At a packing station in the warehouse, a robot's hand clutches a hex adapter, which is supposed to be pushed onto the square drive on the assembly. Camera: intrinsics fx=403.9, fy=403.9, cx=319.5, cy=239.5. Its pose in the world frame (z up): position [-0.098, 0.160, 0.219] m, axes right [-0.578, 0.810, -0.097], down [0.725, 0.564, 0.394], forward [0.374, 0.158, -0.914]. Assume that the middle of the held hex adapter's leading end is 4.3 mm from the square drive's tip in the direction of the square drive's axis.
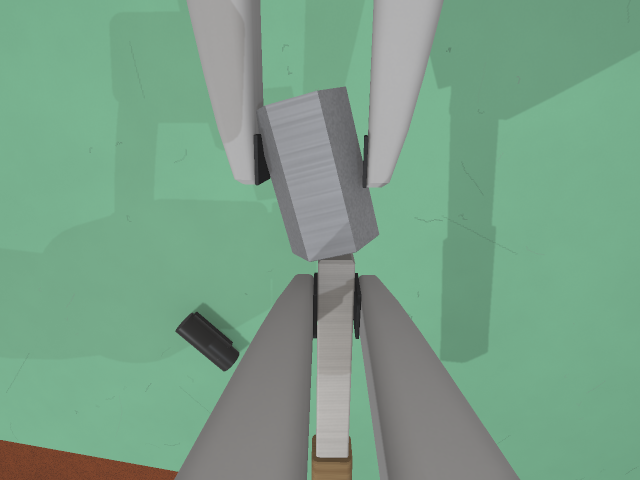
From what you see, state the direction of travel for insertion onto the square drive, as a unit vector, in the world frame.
[0.81, 0.58, 0.13]
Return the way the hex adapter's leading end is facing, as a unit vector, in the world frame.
[0.63, 0.77, 0.11]
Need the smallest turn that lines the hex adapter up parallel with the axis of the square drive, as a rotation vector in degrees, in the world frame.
[2, 0, -15]
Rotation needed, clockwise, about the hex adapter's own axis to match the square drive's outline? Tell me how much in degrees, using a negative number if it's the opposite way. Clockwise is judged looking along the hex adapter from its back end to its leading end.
-5
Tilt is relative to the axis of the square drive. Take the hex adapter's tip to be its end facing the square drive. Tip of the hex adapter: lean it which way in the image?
Left
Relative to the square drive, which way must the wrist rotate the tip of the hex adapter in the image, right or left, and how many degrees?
Left, 15 degrees
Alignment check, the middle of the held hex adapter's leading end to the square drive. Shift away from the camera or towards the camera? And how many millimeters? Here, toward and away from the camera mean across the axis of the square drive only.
away, 1.6 mm
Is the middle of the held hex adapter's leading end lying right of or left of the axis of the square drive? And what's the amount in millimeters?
left, 0.3 mm
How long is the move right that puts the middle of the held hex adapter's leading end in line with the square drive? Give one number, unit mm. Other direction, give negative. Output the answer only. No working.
+0.3
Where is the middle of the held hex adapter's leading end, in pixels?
(335, 244)
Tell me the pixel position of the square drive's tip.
(336, 255)
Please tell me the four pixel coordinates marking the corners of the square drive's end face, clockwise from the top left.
(321, 250), (350, 250), (352, 260), (320, 259)
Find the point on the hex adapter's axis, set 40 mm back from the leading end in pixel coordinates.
(305, 128)
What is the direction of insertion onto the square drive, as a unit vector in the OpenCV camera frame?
[-0.01, 0.96, 0.27]
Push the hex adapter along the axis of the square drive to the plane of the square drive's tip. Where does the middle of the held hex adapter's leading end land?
(335, 256)
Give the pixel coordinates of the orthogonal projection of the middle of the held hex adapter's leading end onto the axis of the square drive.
(336, 243)
